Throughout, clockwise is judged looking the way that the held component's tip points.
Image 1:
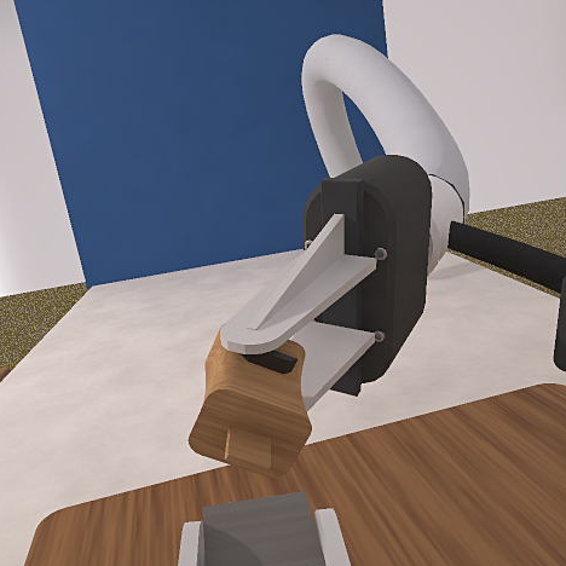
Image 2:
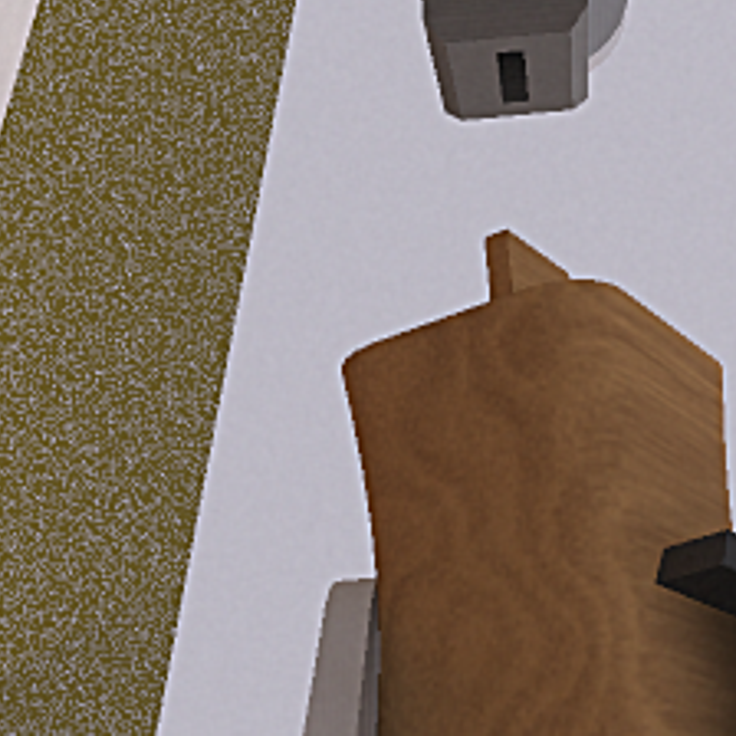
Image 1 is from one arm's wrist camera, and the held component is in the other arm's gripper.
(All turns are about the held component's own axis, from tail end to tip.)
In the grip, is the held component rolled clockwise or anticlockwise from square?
anticlockwise
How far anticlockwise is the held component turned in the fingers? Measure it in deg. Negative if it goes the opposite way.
+26
